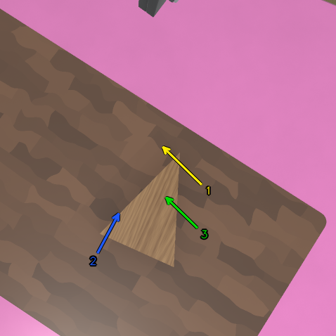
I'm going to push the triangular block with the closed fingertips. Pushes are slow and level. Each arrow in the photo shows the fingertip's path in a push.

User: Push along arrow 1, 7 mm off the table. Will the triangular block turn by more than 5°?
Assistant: Yes
